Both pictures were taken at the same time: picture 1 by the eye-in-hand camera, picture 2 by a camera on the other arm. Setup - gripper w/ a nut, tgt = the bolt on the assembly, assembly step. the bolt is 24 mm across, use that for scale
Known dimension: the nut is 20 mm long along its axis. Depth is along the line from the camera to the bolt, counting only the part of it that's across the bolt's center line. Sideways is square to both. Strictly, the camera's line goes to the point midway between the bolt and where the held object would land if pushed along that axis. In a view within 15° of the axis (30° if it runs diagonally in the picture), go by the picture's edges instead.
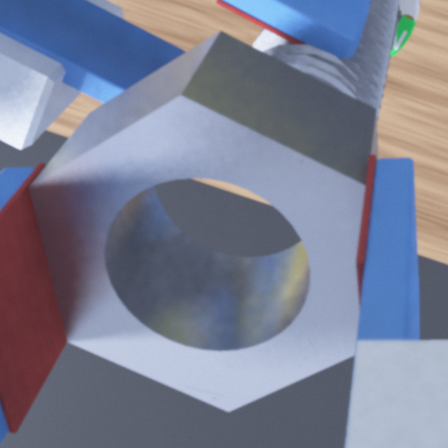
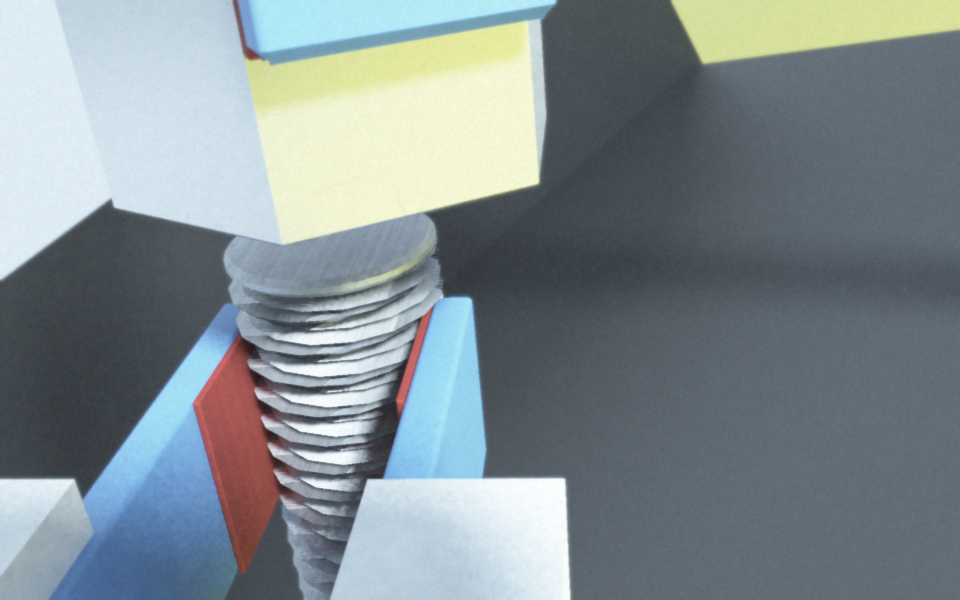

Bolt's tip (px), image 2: (329, 235)
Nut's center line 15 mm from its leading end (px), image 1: (216, 243)
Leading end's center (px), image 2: (349, 160)
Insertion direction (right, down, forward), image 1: [0.12, -0.46, 0.88]
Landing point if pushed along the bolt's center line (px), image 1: (255, 150)
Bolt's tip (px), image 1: (292, 139)

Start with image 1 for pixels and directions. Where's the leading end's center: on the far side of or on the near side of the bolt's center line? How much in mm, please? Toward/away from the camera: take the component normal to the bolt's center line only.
Far side, 4 mm

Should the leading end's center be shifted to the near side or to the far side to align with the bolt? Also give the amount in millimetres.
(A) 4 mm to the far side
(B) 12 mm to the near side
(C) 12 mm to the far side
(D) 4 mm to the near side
D
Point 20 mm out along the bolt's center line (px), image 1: (264, 211)

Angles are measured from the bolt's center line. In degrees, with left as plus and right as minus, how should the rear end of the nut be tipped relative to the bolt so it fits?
+1.9°

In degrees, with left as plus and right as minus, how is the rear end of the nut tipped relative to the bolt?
-1.9°
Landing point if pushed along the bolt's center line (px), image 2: (362, 249)
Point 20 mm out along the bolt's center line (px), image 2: (297, 49)

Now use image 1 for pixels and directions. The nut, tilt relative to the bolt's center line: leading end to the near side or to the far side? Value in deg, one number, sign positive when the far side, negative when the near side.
0.8

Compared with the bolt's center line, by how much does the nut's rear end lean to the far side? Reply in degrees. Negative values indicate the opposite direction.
-0.8
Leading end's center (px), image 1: (240, 183)
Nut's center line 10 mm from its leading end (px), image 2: (332, 58)
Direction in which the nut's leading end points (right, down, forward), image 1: [0.08, -0.46, 0.88]
